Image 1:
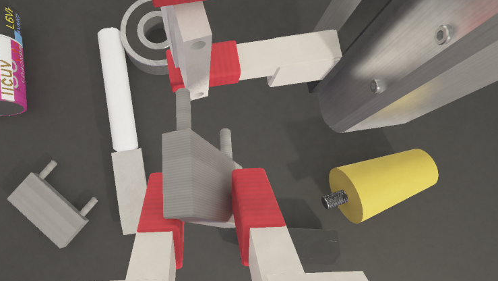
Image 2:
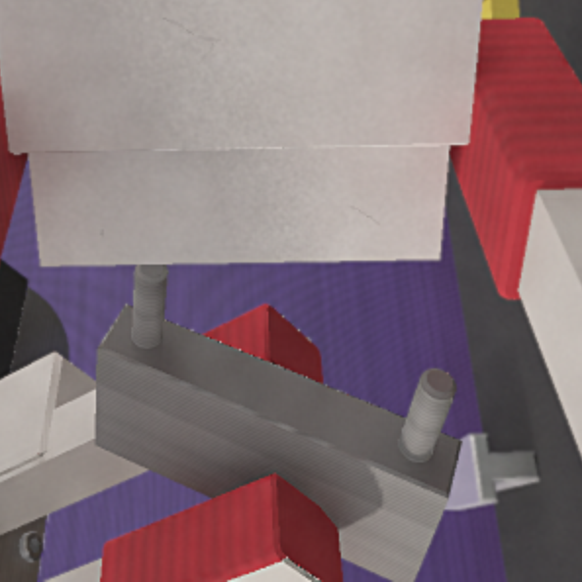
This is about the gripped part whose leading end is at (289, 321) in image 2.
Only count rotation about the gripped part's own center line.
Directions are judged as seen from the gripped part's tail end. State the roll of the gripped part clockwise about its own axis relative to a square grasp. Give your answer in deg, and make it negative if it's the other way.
-23
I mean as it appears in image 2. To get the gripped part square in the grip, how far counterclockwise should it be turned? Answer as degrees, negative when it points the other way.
23
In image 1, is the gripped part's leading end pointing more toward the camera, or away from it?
Away
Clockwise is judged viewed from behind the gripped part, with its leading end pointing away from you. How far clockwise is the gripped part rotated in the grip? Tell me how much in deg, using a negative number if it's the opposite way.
-23
